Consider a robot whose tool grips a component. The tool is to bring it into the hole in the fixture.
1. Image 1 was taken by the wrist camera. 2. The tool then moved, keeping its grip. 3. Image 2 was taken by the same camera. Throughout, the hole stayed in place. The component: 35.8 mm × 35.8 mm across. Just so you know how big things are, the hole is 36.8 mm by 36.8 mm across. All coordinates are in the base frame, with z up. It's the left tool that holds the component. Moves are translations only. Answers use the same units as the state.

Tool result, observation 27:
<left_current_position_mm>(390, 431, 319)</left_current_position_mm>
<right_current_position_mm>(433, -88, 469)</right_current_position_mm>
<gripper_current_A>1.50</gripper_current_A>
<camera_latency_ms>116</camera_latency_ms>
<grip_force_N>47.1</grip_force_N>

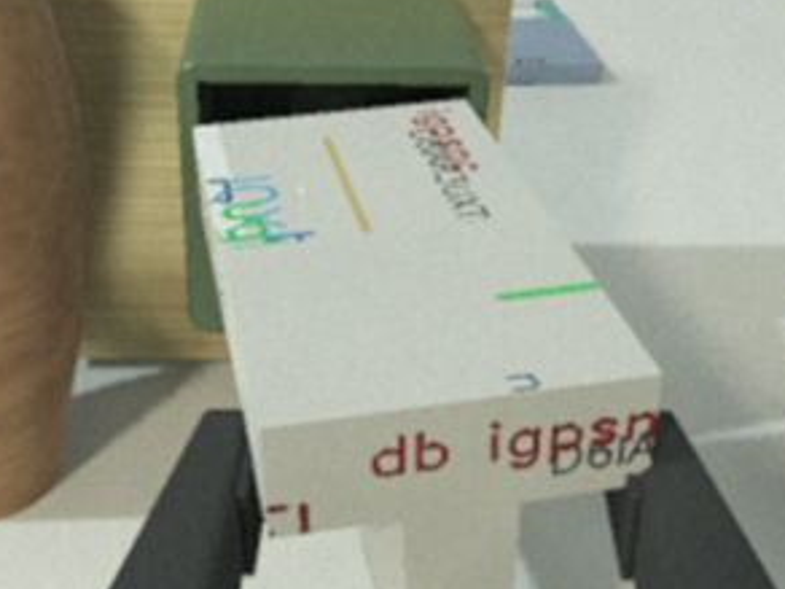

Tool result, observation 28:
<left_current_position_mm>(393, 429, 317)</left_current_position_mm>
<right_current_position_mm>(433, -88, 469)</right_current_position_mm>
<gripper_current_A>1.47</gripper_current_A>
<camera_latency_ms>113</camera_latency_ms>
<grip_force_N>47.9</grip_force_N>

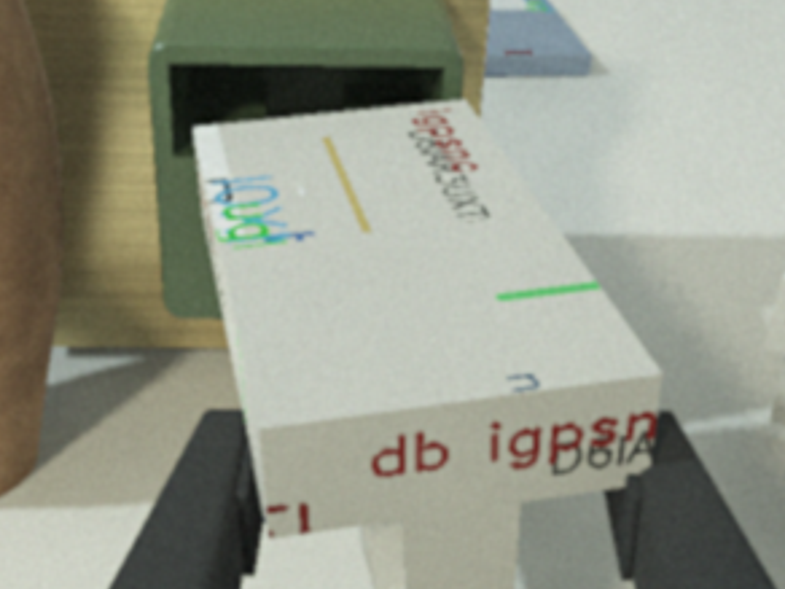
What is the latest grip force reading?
47.9 N
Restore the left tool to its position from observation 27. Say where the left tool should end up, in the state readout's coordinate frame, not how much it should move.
(390, 431, 319)
